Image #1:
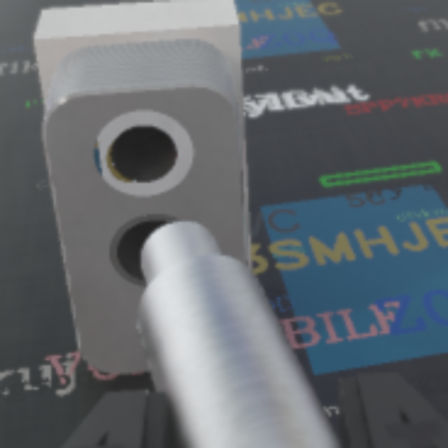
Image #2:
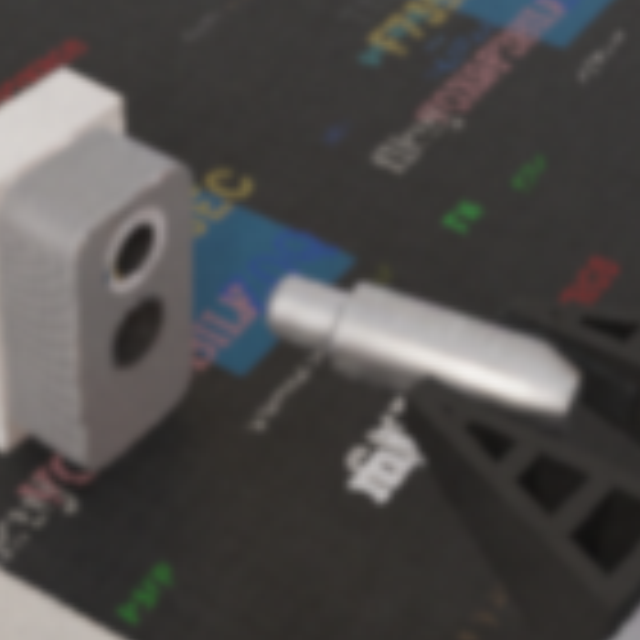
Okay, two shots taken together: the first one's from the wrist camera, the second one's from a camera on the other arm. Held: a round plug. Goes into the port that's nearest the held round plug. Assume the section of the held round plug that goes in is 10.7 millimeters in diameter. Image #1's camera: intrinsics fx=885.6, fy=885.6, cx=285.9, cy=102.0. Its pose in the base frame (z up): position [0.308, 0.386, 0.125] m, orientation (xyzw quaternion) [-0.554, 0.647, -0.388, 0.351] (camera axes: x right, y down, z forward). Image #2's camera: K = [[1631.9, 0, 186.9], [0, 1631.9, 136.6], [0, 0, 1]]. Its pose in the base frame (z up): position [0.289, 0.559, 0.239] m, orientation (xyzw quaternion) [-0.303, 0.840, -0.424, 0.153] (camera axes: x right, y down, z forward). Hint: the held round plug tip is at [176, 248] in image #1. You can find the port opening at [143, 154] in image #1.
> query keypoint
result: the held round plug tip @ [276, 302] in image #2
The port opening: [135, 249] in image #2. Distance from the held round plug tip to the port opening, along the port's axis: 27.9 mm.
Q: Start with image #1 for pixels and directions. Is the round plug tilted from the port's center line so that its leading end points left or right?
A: Left
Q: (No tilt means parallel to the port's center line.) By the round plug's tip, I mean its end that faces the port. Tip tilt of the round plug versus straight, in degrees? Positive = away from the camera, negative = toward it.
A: +2°
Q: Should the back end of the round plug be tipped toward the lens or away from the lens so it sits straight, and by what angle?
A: Away from the lens, 2°
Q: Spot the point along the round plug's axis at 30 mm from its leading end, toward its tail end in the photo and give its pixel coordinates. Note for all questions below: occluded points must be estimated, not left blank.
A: [234, 395]
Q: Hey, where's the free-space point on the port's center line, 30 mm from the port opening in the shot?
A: [143, 261]
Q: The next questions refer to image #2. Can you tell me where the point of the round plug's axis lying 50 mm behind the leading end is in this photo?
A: [557, 400]
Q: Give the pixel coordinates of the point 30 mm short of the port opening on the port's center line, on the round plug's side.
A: [269, 323]
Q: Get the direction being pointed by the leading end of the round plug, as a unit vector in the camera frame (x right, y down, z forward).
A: [-0.88, -0.27, 0.40]
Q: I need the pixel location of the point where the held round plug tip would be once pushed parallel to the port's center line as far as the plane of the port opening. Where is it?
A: [152, 236]
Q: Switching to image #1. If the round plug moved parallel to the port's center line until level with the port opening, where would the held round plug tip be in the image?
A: [171, 150]
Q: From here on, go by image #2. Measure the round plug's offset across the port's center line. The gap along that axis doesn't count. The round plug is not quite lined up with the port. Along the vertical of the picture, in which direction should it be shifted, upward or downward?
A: Downward
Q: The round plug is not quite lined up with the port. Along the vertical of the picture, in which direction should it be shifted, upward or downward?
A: Downward
